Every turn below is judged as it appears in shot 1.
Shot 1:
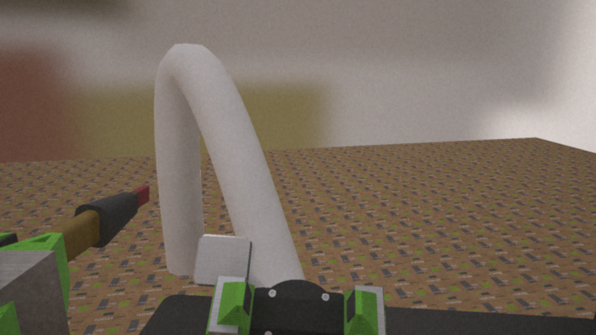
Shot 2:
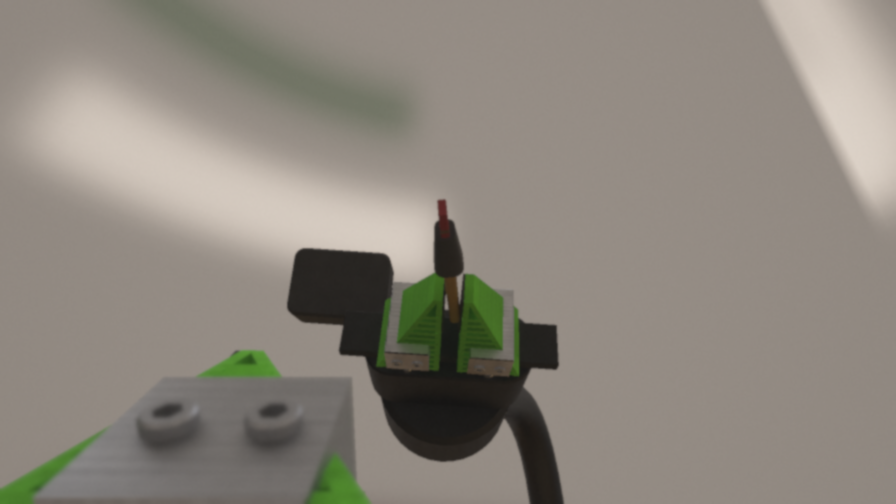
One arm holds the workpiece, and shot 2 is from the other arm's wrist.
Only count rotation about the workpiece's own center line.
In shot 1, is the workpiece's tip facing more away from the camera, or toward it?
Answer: away
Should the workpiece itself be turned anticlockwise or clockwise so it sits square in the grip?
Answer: anticlockwise
